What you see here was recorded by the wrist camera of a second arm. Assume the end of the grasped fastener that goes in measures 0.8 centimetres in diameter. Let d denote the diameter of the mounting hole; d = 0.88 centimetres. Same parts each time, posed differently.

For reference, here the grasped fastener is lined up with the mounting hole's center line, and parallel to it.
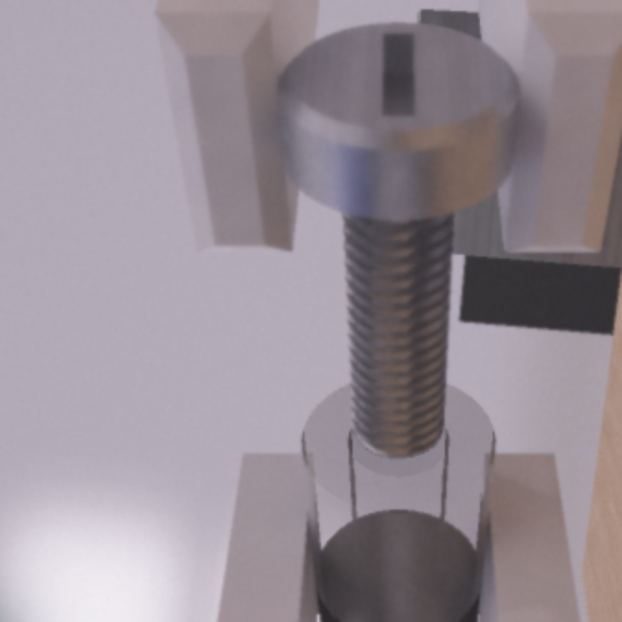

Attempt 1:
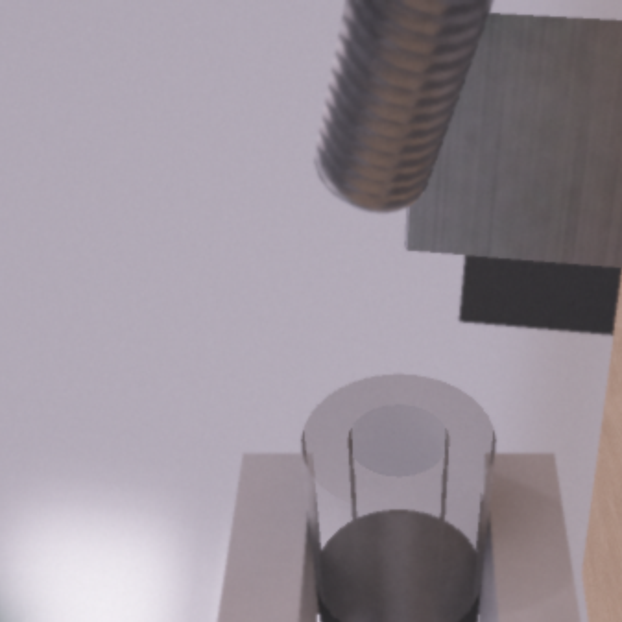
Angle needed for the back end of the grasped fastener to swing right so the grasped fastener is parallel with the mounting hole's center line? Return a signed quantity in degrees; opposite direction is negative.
-12.2
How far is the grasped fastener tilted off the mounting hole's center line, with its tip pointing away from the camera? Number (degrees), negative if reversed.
18.5
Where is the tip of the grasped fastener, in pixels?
(371, 167)
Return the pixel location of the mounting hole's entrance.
(398, 439)
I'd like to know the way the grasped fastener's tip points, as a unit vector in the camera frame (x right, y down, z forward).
[-0.21, 0.34, 0.92]
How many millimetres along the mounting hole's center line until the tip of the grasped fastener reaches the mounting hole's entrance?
25.6 mm

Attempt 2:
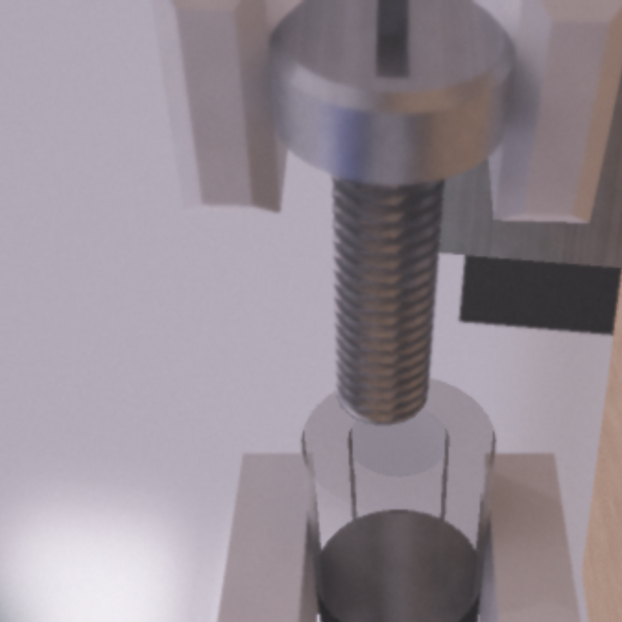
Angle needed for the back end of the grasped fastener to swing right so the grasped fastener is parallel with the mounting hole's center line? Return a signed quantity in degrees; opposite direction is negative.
-1.9
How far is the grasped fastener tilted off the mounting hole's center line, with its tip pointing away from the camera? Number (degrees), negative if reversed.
1.9
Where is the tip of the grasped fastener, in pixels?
(382, 394)
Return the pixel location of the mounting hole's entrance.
(398, 439)
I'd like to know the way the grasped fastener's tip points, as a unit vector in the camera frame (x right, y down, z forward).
[-0.03, 0.60, 0.80]
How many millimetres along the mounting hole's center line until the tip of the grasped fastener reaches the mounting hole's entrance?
3.3 mm

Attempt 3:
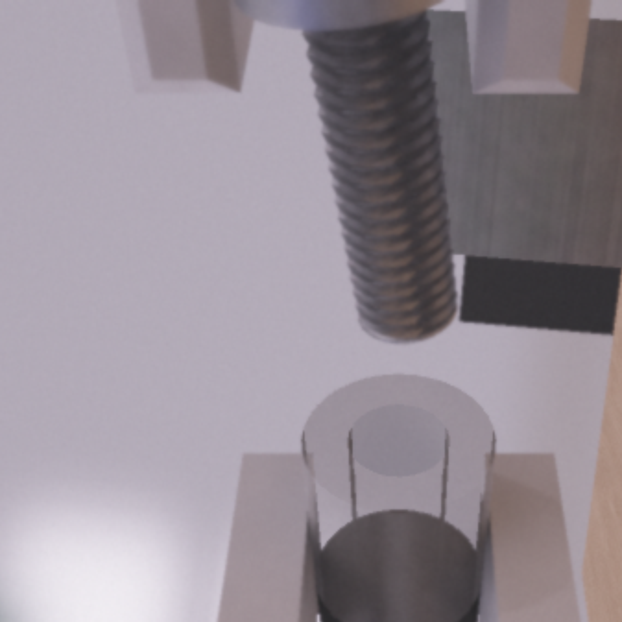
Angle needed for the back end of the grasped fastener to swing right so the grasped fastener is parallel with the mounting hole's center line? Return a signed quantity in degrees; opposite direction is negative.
7.3
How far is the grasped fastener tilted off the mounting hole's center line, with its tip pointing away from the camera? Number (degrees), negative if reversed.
-0.6
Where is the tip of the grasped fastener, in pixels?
(408, 313)
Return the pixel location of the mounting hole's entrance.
(398, 439)
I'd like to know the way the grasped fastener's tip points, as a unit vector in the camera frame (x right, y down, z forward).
[0.13, 0.63, 0.77]
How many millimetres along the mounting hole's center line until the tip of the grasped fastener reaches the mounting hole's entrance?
12.2 mm

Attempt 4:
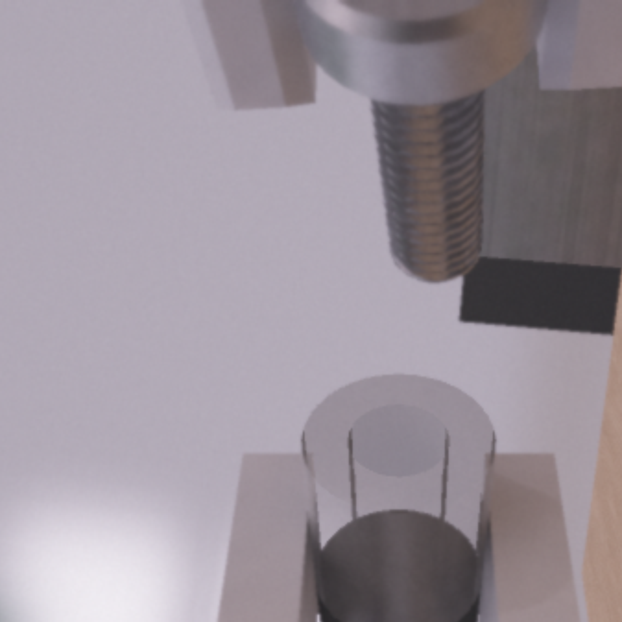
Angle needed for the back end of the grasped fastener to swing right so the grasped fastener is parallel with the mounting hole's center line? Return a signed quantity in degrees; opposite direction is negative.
3.6
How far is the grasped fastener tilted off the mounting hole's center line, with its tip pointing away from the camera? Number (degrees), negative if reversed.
21.2
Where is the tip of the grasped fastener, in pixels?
(436, 244)
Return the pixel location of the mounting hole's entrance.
(398, 439)
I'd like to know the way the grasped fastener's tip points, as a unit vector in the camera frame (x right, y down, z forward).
[0.07, 0.30, 0.95]
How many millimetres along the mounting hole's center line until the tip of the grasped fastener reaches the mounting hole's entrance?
11.8 mm

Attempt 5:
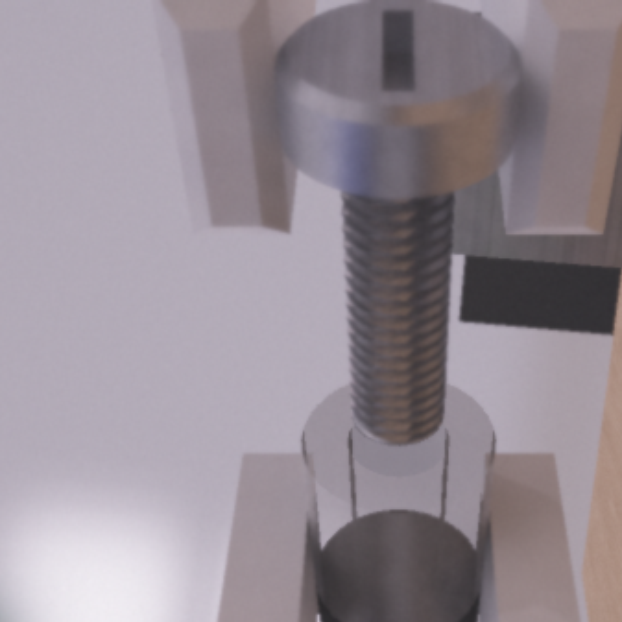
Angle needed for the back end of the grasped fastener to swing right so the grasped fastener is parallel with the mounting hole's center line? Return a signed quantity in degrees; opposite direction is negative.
0.0
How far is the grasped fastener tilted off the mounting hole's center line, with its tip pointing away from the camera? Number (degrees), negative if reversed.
0.0
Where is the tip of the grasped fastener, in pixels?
(398, 415)
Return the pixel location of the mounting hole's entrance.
(398, 439)
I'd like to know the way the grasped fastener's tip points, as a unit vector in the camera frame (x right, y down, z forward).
[0.00, 0.62, 0.78]
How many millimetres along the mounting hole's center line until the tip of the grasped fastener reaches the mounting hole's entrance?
2.9 mm
